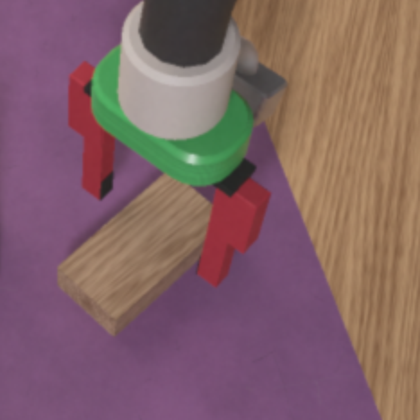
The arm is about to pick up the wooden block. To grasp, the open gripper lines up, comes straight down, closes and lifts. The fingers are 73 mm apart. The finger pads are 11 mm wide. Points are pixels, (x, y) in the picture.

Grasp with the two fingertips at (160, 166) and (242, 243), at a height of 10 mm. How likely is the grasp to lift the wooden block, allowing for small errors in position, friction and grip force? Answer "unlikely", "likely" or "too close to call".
too close to call
